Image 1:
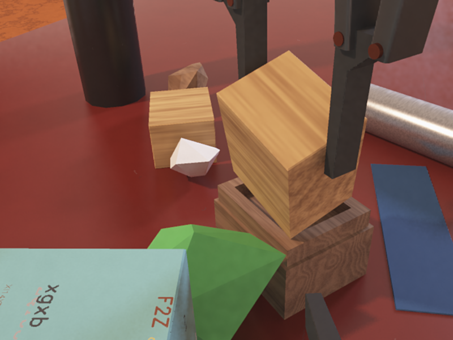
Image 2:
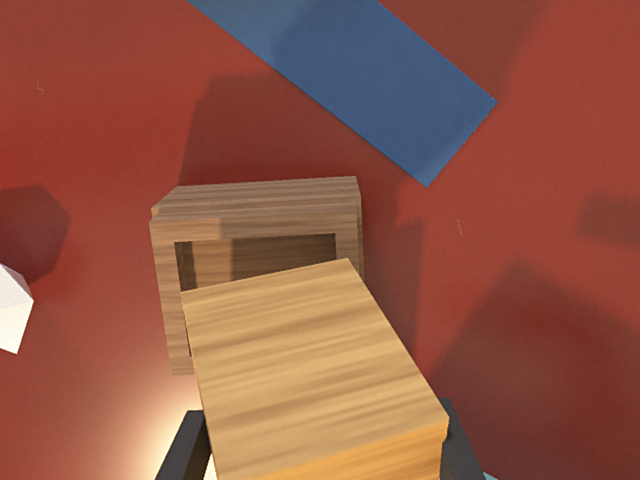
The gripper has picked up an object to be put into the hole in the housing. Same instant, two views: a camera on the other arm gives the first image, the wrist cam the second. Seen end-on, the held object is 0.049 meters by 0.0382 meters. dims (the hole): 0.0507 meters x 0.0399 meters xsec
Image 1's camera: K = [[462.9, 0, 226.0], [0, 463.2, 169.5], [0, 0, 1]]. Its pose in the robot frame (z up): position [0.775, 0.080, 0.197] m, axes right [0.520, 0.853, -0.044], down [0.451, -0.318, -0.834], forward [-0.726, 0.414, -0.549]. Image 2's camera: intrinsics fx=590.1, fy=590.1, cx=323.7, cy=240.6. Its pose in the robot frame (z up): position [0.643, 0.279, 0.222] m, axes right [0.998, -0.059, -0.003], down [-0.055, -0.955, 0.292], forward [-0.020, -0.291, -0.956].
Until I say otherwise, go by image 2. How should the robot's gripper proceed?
Swing the object's rear end 22° to the left and 11° toward the viewer, pivoting on its leading end. Move the object 5 mm to the left and 2 mm toward the viewer. Then push it straight in.
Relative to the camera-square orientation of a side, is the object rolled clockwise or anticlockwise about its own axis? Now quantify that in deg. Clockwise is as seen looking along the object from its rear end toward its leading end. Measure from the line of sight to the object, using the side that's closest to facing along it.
12° clockwise
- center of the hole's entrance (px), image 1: [290, 197]
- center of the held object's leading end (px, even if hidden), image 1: [290, 183]
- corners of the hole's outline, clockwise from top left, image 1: [234, 186], [290, 164], [351, 207], [290, 237]
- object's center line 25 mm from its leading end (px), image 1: [289, 156]
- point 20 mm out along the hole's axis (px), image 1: [291, 166]
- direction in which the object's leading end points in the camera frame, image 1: [0.13, 0.53, 0.84]
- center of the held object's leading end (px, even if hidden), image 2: [270, 323]
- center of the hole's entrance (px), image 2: [260, 296]
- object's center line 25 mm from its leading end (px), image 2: [293, 382]
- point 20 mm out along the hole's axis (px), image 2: [252, 323]
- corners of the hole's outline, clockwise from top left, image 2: [173, 242], [335, 233], [341, 348], [189, 356]
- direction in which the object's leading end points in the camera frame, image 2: [-0.32, -0.53, 0.79]
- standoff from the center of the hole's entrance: 13 mm
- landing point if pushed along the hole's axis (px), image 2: [274, 306]
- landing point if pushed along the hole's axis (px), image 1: [289, 203]
